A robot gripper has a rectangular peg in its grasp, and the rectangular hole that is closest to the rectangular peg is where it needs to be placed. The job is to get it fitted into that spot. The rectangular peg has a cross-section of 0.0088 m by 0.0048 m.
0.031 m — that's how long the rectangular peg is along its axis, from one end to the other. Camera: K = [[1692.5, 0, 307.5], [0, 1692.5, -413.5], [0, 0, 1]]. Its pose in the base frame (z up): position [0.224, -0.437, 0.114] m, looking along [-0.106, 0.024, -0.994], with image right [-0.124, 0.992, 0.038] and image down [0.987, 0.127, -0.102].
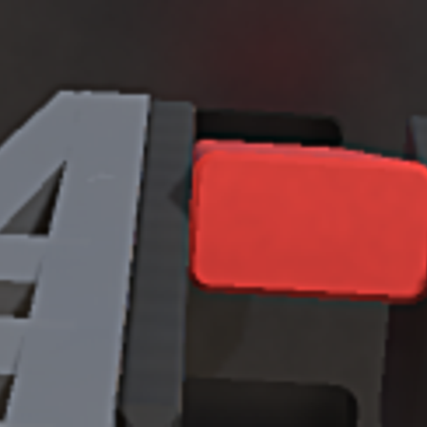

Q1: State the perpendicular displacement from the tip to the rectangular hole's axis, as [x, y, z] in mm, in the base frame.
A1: [0.1, -0.4, 0.0]
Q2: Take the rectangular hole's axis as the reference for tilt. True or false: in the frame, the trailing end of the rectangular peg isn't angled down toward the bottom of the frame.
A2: True
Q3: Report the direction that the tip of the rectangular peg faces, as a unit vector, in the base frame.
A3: [0.20, -0.01, -0.98]
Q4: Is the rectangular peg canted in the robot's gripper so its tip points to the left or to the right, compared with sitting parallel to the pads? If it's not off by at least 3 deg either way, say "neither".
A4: neither
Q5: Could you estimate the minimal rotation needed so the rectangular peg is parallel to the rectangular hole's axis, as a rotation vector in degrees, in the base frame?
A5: [1, 12, 0]
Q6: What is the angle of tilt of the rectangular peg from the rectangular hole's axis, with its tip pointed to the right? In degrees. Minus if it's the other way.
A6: -2
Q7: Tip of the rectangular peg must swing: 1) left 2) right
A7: 2
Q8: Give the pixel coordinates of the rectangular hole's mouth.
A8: (261, 161)
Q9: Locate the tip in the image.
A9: (269, 191)
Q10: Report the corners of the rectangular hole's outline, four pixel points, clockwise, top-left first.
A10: (185, 111), (343, 121), (338, 211), (178, 202)
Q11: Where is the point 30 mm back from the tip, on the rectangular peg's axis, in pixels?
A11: (311, 225)
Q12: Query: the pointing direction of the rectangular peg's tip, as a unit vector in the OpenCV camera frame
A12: [-0.07, 0.30, 0.95]
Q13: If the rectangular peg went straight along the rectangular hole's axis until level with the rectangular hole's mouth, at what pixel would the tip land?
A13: (268, 161)
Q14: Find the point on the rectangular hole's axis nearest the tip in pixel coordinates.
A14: (262, 191)
